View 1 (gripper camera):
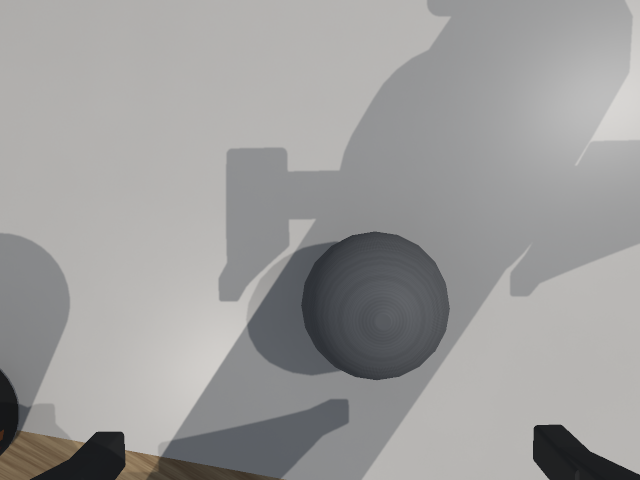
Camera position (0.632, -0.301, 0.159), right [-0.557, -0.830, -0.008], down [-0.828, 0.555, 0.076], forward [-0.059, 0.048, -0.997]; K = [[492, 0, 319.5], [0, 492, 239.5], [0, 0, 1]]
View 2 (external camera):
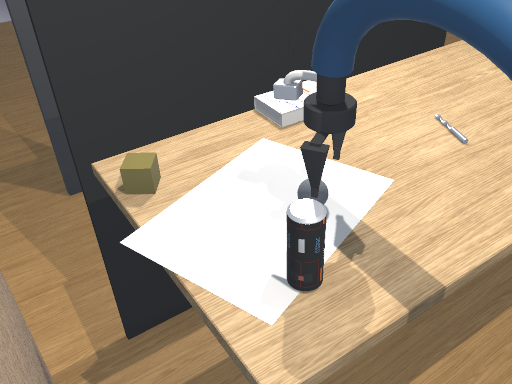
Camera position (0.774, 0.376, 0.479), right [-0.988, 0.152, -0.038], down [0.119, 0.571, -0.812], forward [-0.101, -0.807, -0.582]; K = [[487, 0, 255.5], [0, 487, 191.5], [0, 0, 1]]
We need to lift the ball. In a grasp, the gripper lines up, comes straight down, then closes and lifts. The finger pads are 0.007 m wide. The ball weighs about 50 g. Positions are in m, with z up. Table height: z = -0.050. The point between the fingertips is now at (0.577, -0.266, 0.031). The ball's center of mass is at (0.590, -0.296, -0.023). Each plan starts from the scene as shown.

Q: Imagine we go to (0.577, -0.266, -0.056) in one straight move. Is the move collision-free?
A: No

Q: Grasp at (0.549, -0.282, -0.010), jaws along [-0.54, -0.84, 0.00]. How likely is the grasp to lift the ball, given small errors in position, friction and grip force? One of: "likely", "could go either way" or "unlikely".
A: unlikely

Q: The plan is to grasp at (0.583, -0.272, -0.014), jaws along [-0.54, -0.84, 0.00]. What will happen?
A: It slips out as the fingers close.

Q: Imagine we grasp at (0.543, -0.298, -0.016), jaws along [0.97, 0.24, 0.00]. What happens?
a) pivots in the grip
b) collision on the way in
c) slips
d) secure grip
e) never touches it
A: b

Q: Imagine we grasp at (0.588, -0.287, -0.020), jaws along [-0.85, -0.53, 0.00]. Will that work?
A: Yes
